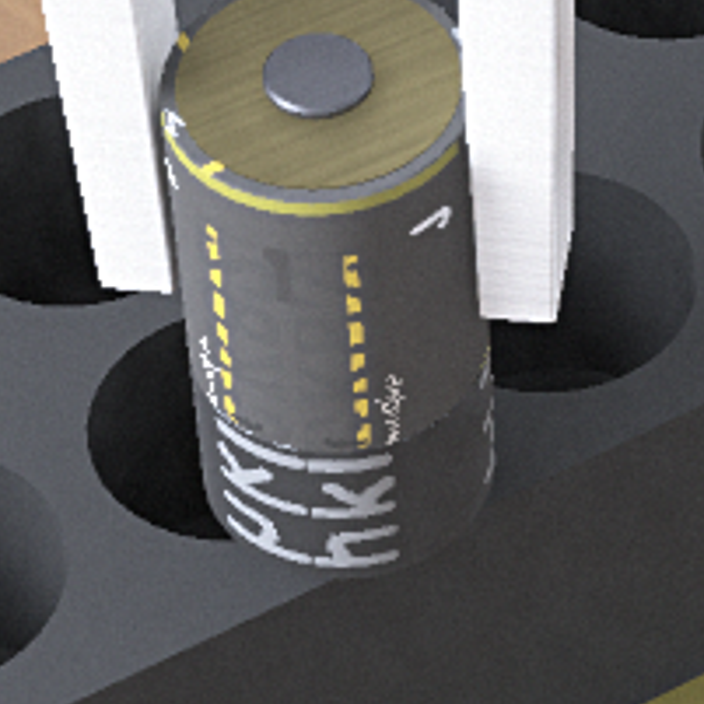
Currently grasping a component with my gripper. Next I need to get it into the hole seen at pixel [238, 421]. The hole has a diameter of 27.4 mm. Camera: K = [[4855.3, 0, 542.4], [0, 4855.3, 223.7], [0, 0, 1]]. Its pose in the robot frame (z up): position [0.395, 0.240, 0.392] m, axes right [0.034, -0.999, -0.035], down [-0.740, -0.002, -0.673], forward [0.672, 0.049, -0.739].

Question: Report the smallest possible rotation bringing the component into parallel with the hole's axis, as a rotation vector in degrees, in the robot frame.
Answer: [-1, 1, 0]

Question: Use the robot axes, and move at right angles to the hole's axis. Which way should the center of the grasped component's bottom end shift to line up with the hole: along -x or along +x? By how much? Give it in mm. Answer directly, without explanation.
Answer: 5.3 mm +x

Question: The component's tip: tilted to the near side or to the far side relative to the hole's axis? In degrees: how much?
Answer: 1° to the far side

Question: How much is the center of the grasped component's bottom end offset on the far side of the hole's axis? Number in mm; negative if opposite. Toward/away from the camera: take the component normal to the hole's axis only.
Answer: -6.9

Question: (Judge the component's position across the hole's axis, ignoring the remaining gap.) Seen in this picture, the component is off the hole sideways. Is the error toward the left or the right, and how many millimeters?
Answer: Toward the right, 9.4 mm

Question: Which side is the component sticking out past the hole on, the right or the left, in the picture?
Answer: right

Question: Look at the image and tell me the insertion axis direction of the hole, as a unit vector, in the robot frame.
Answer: [0.00, 0.00, -1.00]
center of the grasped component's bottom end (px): (349, 465)
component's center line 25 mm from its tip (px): (334, 282)
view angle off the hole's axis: 40°
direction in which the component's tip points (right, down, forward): [0.02, 0.66, 0.75]
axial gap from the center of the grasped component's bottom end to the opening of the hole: 0.4 mm
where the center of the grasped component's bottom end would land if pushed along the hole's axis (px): (349, 468)
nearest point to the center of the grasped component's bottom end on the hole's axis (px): (238, 419)
